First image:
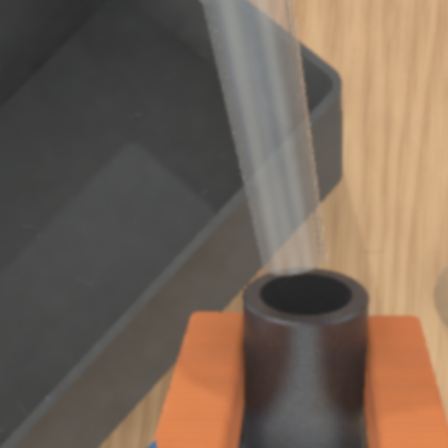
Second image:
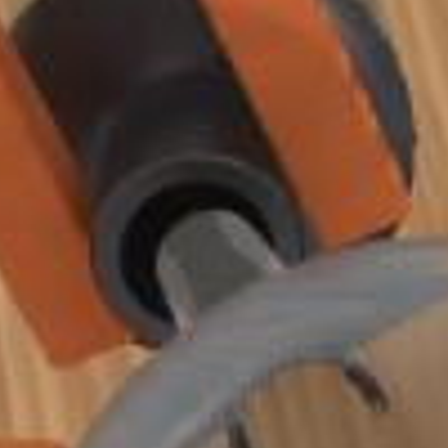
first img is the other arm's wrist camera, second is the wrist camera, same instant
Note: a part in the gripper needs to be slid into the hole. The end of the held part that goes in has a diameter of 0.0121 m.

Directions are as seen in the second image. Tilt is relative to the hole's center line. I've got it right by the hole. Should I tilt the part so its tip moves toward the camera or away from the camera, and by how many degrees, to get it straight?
Tip toward the camera, 2°
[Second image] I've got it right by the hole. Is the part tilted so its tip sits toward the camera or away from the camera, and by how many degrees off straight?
Tip away from the camera, 2°
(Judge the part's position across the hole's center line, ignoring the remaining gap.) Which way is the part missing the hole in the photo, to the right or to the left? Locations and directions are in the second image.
It's missing it to the right.
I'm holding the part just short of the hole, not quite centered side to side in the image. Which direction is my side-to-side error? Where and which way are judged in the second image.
Rightward.
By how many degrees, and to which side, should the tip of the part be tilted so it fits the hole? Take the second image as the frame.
10° to the right
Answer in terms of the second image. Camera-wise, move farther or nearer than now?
Farther
